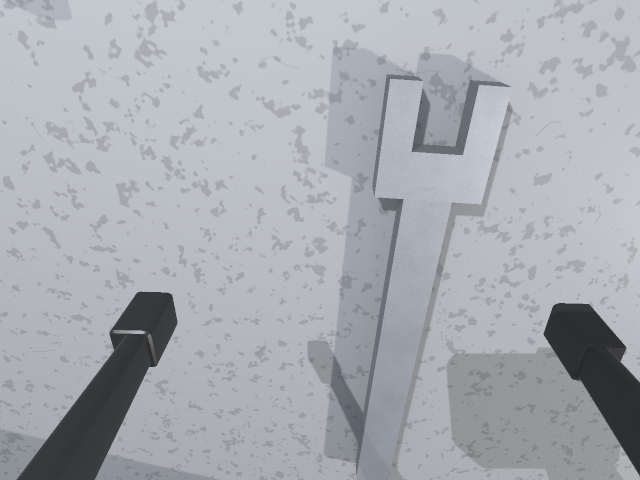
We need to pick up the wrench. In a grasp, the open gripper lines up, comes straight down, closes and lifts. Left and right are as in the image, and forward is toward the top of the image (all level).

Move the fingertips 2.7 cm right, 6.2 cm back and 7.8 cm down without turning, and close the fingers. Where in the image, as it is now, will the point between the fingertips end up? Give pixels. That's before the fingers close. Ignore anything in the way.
(401, 314)

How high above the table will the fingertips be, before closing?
0.7 cm

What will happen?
It's held firmly, and lifts cleanly.
